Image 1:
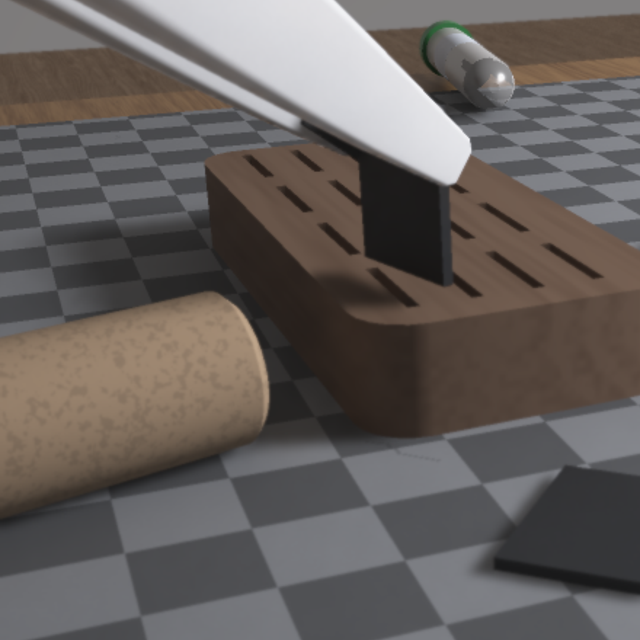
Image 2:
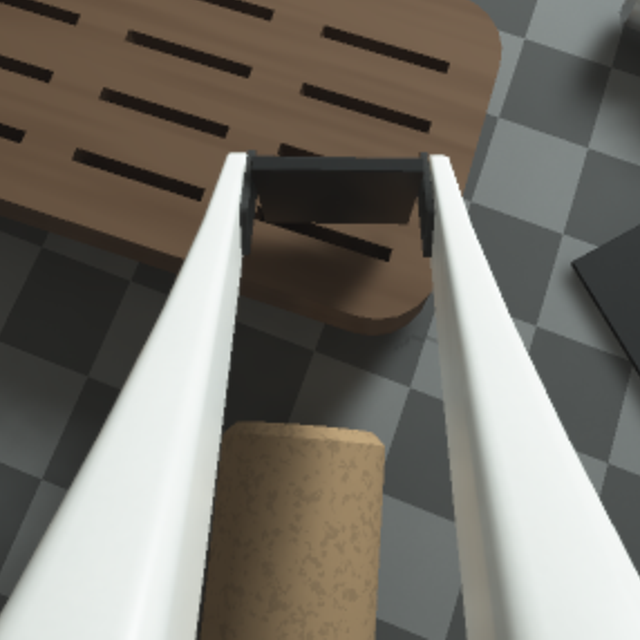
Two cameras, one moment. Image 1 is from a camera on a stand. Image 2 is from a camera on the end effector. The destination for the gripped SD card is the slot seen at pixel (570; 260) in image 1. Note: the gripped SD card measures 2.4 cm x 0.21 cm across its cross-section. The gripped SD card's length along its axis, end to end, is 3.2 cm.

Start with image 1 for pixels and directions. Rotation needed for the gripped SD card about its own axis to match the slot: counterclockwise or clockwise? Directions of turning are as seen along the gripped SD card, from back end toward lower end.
Clockwise
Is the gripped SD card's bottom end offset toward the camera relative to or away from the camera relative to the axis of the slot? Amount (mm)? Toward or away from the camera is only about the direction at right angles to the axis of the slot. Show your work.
Image 1: lower end at (407, 270), slot at (570, 260)
Image 2: lower end at (336, 217), slot at (384, 49)
Let g be the gap along the axis, d the offset away from image 1's camera, and s the offset to the right in image 1
s ≈ -30.5 mm
In image 1 it looks -1.9 mm out along the axis: 0.95 g + 0.3 d + 0.02 s = -1.9
In image 2 it looks -4.7 mm across the axis (right is positive): -0.84 d + 0.54 s = -4.7
Solving: g = 3.1 mm, d = -14.0 mm
Answer: Toward, 14.0 mm
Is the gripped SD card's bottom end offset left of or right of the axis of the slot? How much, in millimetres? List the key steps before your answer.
Lower end at (407, 270), slot at (570, 260)
Gap along the axis ≈ 3.1 mm
Pushed straight in, it lands at (408, 287)
Its miss has a component of 162.8 px left
Scale that way ≈ 5.33 px/mm
Offset = 162.8 / 5.33 = 30.5 mm
Answer: Left, 30.5 mm
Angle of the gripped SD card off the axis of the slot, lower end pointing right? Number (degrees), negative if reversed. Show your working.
Lower end at (407, 270)
10 mm back along its center line: (404, 217)
If it were straight, that would be at (405, 217)
The difference has a component of 0.4 px left
At about 5.62 px/mm, that's 0.4 / 5.62 = 0.1 mm
Its back end leans asin(0.1 / 10) = 1° that way, so its lower end points right
Answer: 1
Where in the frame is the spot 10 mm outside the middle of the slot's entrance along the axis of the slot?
(570, 210)
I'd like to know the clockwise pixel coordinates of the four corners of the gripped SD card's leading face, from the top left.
(364, 257), (374, 255), (453, 285), (443, 288)
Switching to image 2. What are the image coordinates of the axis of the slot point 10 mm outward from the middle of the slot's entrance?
(387, 26)
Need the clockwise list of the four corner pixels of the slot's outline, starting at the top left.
(324, 24), (450, 62), (446, 74), (319, 36)
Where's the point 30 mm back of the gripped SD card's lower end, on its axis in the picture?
(337, 167)
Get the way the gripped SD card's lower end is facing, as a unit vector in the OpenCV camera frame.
[-0.01, 0.35, 0.94]
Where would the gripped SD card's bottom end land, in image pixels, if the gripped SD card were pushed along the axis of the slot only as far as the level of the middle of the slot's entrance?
(336, 222)
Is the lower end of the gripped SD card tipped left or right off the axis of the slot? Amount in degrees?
0°
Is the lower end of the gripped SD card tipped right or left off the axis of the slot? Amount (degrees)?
0°
